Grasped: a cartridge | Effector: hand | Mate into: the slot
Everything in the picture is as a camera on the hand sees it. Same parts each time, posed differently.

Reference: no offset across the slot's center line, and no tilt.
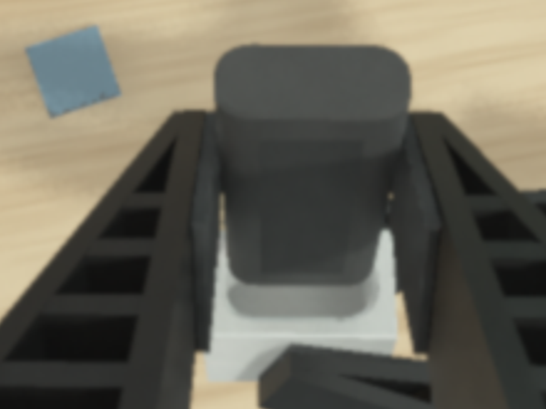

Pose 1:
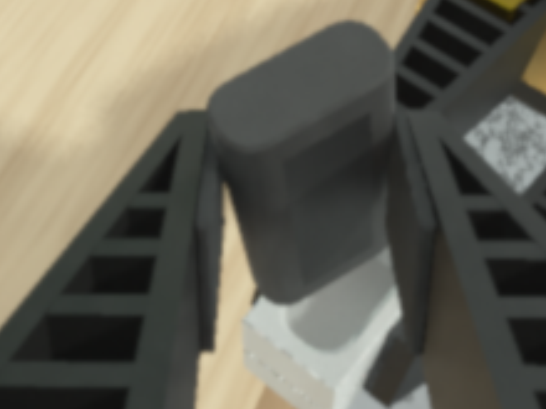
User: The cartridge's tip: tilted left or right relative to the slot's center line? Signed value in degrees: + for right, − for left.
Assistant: 5
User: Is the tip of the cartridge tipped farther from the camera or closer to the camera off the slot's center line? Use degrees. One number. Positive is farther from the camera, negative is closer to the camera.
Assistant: 2
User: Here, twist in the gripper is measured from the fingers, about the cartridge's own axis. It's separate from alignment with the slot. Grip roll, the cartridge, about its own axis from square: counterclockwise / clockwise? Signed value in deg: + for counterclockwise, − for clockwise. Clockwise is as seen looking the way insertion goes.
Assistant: 31
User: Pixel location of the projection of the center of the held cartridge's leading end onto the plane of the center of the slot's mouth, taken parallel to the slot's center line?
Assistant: x=318, y=279
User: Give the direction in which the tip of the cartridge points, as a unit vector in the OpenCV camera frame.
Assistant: [0.10, 0.48, 0.87]

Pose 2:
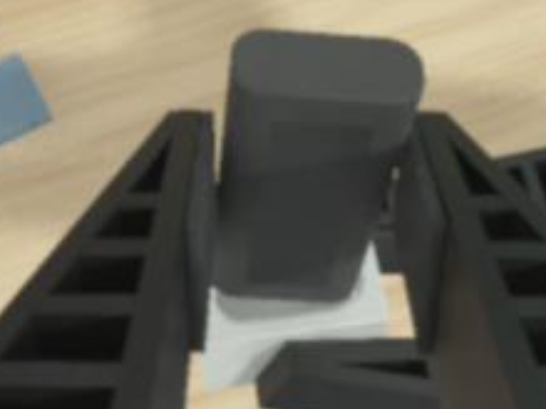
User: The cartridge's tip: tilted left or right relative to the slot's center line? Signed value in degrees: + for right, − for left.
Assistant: -6
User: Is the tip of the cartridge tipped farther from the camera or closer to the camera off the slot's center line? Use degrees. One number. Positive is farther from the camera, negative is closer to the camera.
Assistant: -7
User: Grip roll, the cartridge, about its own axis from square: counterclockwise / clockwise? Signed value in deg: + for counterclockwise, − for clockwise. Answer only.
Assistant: 0
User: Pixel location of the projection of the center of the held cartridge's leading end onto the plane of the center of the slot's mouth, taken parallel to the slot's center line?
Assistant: x=281, y=301
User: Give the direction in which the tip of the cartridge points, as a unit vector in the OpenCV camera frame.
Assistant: [-0.10, 0.59, 0.80]

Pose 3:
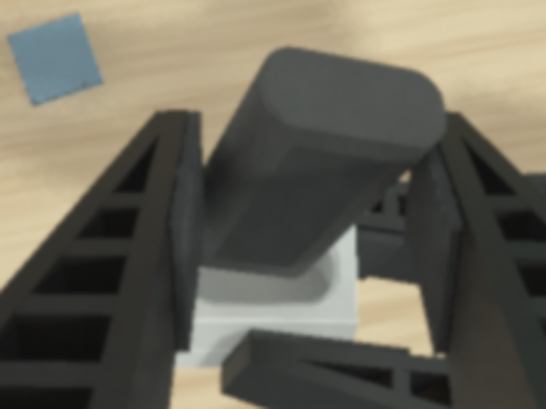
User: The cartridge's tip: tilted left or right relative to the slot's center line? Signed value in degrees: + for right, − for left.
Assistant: -17
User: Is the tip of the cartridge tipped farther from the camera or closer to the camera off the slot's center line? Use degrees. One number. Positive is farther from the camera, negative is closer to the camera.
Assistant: 4
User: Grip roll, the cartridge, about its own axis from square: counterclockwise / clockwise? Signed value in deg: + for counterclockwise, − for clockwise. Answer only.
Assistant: -1
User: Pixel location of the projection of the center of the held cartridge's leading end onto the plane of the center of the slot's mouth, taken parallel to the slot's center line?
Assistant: x=243, y=264
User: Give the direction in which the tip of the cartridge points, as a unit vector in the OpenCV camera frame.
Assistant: [-0.29, 0.41, 0.86]

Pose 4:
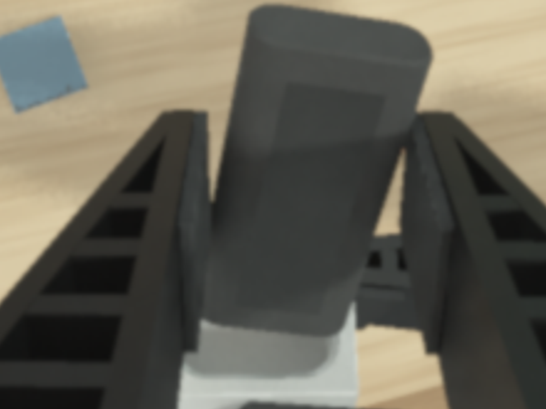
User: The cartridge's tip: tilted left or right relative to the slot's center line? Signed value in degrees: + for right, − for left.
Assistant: -11
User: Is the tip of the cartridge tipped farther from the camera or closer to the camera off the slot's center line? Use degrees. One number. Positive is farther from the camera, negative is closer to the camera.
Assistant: -26
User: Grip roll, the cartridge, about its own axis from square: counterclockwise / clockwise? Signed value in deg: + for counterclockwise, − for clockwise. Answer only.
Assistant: 2
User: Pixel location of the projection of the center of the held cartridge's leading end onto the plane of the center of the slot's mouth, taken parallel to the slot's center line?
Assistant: x=269, y=329
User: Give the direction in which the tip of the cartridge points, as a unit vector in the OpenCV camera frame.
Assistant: [-0.18, 0.79, 0.59]

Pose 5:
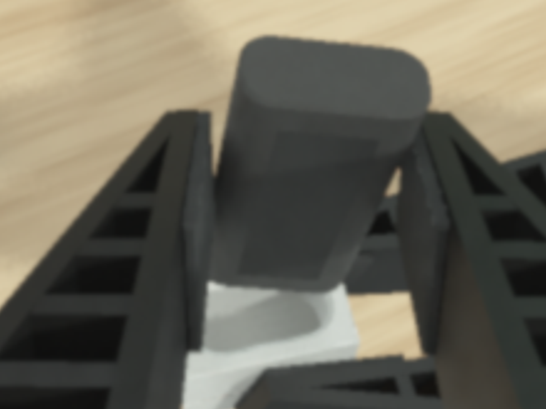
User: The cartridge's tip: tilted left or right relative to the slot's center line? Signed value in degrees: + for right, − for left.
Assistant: -7
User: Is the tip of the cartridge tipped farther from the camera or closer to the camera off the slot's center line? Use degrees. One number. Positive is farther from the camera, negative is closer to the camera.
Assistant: -2
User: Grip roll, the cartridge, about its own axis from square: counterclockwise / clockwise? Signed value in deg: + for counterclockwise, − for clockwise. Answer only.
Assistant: 0
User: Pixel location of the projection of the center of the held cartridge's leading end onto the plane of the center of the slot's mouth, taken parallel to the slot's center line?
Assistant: x=266, y=317
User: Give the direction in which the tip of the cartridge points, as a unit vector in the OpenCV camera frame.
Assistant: [-0.15, 0.53, 0.84]
